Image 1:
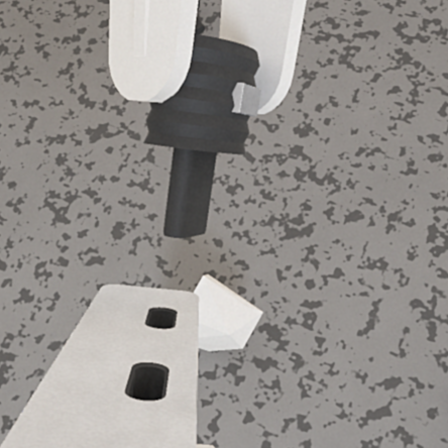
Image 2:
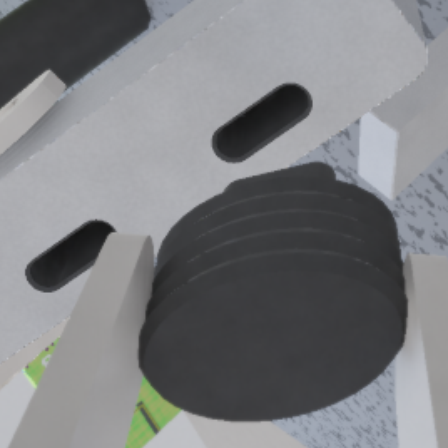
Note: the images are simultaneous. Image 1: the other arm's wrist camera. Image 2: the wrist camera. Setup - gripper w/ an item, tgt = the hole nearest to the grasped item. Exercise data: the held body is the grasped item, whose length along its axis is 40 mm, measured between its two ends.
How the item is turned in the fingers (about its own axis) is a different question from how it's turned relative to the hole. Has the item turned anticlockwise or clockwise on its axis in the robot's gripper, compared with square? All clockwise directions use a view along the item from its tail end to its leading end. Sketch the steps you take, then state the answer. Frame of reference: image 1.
Across its leading end, its midline runs from (175, 232) to (194, 236)
Square in the fingers, that would run from (177, 232) to (192, 236)
So it's rolled about 18° anticlockwise
Answer: Anticlockwise
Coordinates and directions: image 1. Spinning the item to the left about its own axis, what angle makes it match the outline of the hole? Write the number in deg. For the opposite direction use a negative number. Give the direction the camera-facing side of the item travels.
-23
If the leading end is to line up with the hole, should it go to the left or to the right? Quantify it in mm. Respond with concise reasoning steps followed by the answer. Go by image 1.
Leading end at (184, 234), hole at (161, 317)
Gap along the axis ≈ 19.7 mm
Pushed straight in, it lands at (176, 316)
Its miss has a component of 15.0 px to the right
Scale that way ≈ 4.22 px/mm
Offset = 15.0 / 4.22 = 3.6 mm
Answer: Left, 3.6 mm
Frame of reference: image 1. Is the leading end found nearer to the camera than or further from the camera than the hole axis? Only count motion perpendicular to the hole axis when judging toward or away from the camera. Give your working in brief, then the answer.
Image 1: leading end at (184, 234), hole at (161, 317)
Image 2: leading end at (279, 185), hole at (261, 123)
Let g be the gap along the axis, d the offset away from image 1's camera, and s the offset to the right in image 1
s ≈ 3.5 mm
In image 1 it looks 19.5 mm out along the axis: 0.96 g + 0.27 d = 19.5
In image 2 it looks 8.4 mm out along the axis: 0.39 g - 0.69 d + 0.61 s = 8.4
Solving: g = 19.7 mm, d = 2.1 mm
Answer: Further
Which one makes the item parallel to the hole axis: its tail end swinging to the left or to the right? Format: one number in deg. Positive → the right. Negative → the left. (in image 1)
-2
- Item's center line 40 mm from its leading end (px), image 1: (209, 46)
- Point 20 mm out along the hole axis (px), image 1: (169, 232)
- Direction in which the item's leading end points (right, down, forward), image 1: [-0.11, 0.95, 0.30]
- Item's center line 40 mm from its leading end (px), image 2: (272, 347)
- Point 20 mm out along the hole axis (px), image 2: (252, 176)
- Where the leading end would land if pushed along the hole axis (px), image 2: (285, 132)
